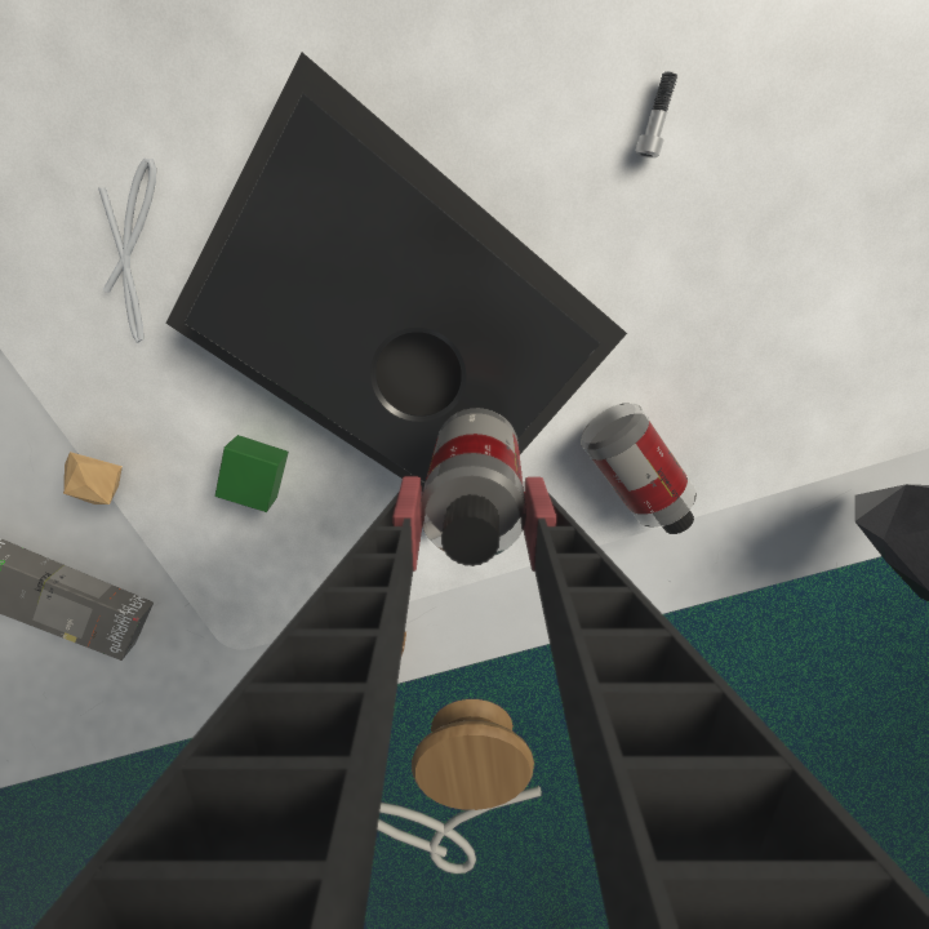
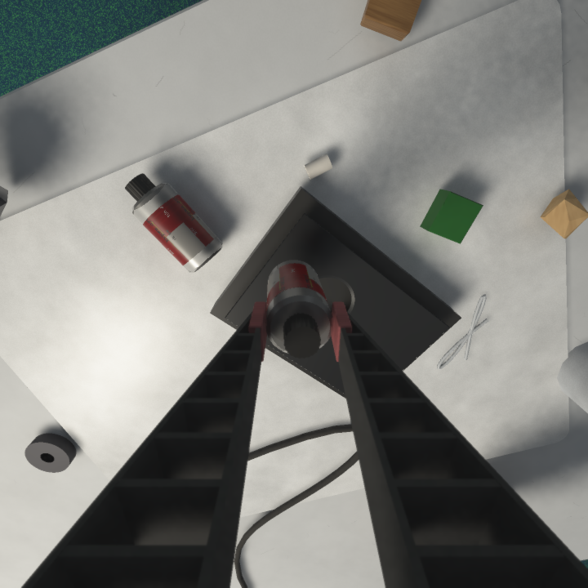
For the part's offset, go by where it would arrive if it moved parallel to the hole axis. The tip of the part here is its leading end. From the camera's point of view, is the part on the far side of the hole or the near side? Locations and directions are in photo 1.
The far side
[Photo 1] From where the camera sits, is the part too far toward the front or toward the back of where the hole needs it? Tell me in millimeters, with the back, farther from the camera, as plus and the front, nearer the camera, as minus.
+19.4 mm
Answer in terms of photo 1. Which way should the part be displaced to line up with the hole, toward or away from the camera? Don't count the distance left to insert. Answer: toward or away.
toward
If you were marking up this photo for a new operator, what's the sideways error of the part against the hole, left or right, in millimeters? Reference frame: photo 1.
Right, 25.4 mm
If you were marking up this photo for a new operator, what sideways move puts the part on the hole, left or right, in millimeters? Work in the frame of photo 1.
Left, 25.4 mm
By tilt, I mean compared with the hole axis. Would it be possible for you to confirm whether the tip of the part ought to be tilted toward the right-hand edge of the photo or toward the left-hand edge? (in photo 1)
It ought to be tilted toward the left-hand edge.
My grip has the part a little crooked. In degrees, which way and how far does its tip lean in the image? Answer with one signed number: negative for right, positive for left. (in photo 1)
-3°
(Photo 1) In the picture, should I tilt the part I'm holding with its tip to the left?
Yes
